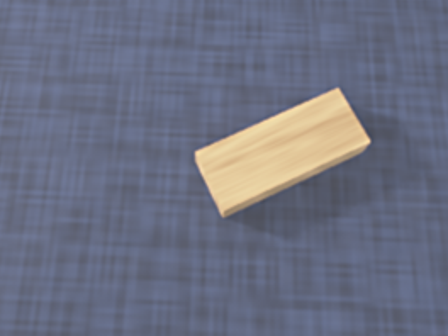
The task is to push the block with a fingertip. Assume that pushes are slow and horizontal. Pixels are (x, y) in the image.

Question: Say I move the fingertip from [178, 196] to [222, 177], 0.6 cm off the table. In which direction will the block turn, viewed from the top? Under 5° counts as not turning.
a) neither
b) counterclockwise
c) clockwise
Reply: a

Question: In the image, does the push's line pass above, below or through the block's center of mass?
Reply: Through it

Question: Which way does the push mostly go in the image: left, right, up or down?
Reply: right
